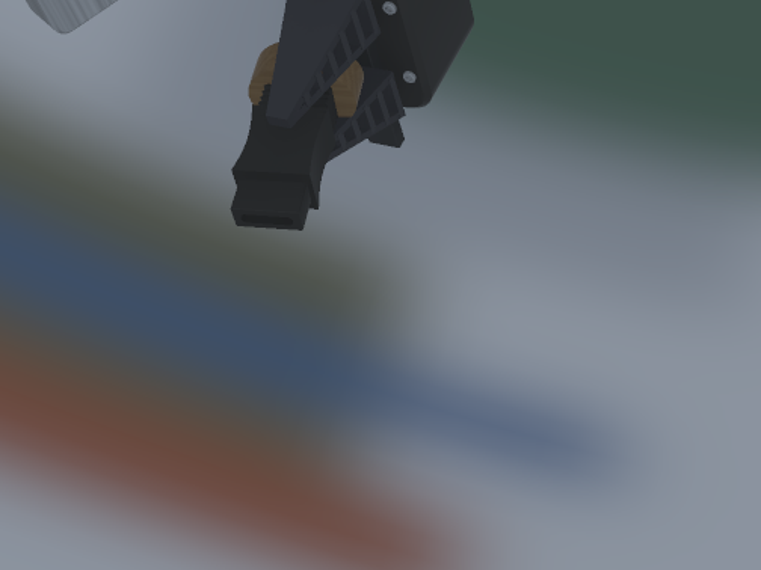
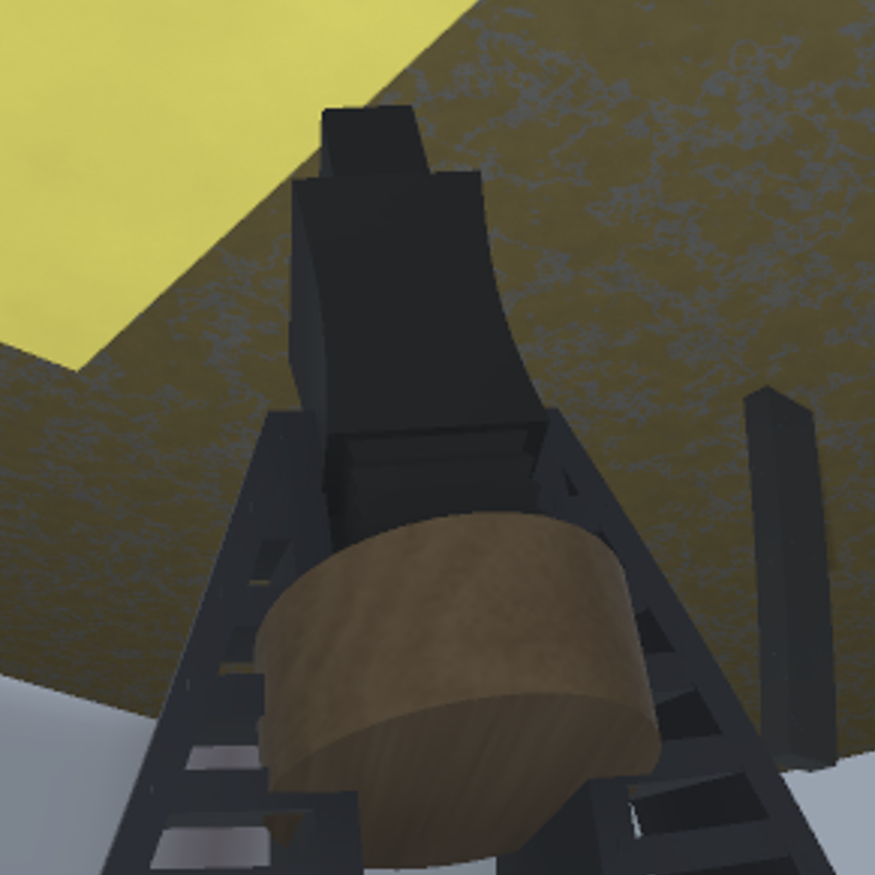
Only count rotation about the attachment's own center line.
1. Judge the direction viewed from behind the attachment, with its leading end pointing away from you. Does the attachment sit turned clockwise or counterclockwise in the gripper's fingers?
Counterclockwise
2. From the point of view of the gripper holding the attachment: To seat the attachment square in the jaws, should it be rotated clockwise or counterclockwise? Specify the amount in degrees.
6° clockwise
